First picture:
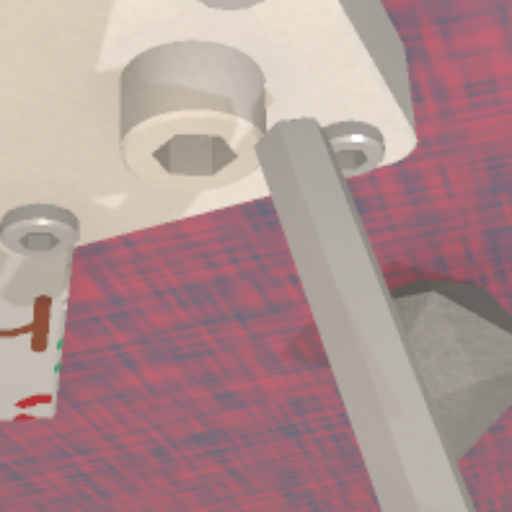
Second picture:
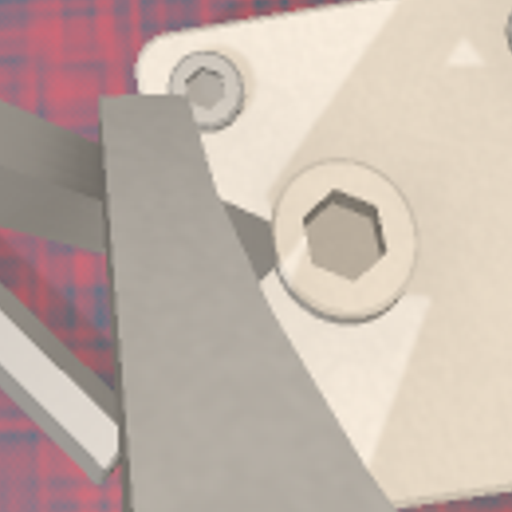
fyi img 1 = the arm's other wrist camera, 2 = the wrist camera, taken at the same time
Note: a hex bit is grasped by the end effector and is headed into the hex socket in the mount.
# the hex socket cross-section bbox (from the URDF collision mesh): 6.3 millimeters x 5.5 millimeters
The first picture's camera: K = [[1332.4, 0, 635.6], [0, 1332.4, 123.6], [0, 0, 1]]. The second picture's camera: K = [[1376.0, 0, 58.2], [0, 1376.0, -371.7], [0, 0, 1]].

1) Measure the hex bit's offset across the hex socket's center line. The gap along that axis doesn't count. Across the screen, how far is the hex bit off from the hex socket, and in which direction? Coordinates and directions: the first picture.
7 mm to the right
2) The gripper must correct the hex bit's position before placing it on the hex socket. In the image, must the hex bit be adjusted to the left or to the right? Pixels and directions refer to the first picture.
To the left
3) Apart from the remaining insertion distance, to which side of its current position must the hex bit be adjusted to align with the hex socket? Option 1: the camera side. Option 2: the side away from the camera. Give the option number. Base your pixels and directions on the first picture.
2
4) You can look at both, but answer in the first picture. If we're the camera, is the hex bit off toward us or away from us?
toward us
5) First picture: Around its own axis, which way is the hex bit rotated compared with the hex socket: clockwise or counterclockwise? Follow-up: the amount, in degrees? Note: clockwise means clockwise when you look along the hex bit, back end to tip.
counterclockwise, 1°
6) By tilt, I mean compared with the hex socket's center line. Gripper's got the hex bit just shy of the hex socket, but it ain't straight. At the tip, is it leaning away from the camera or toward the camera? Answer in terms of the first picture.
Away
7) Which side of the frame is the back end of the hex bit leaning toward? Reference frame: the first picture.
Right
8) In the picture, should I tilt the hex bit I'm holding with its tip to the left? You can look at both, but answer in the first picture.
No
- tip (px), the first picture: (290, 137)
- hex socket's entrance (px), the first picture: (195, 155)
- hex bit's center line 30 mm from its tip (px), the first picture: (420, 488)
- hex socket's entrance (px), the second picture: (344, 234)
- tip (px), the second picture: (242, 249)
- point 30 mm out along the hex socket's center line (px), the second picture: (363, 162)
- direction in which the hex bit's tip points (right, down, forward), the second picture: [0.36, 0.46, 0.81]
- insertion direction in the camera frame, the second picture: [0.14, 0.50, 0.85]
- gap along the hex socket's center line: 1 mm
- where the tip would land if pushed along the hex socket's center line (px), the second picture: (242, 250)
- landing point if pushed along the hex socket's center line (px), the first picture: (289, 130)
